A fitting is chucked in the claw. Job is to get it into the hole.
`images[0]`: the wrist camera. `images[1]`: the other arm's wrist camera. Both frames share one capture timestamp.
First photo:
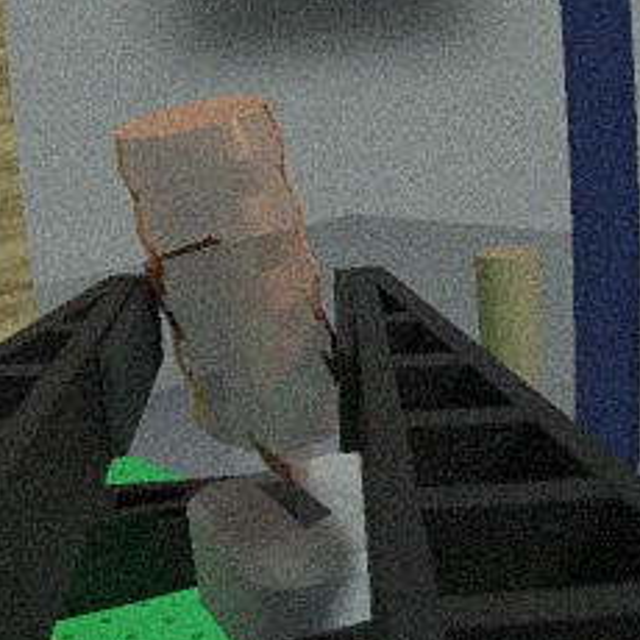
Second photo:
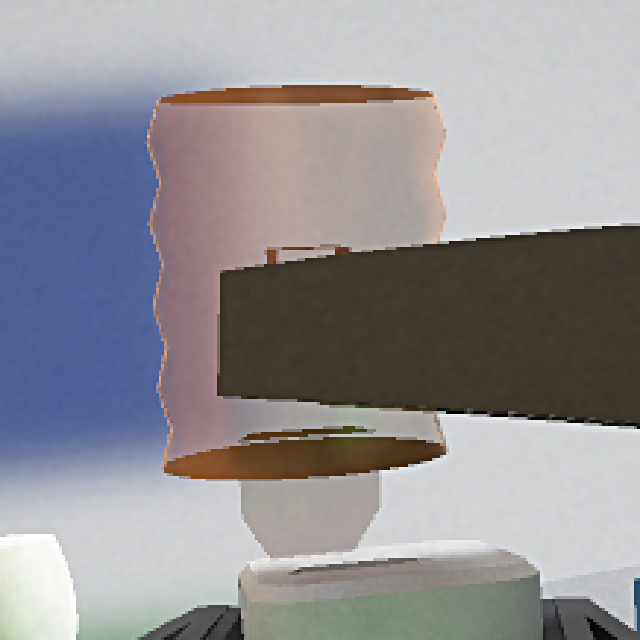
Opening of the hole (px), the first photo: (296, 500)
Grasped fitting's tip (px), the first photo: (289, 473)
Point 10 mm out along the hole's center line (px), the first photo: (290, 438)
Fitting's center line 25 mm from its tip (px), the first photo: (245, 324)
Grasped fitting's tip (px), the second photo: (311, 552)
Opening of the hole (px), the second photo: (356, 564)
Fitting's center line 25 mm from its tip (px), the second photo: (303, 352)
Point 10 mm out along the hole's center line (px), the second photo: (350, 484)
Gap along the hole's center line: 1.9 mm
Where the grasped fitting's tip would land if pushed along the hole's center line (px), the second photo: (312, 567)
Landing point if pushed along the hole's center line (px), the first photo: (290, 485)

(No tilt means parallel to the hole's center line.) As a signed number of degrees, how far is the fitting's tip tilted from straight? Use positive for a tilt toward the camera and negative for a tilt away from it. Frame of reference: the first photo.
-5°

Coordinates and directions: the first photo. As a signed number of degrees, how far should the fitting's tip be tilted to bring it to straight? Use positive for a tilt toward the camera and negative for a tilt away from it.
+5°

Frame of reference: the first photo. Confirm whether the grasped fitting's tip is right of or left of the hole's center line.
Left

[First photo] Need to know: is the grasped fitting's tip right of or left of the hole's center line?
Left

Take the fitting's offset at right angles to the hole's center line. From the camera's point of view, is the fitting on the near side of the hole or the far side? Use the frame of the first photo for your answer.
The far side.

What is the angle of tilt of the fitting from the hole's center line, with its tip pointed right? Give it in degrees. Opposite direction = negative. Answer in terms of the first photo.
10

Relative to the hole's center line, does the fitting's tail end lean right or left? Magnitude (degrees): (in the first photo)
10 deg left

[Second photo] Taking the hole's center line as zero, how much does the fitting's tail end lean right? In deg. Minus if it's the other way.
2

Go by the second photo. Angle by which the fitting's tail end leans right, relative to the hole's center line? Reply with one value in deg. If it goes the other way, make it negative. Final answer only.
2
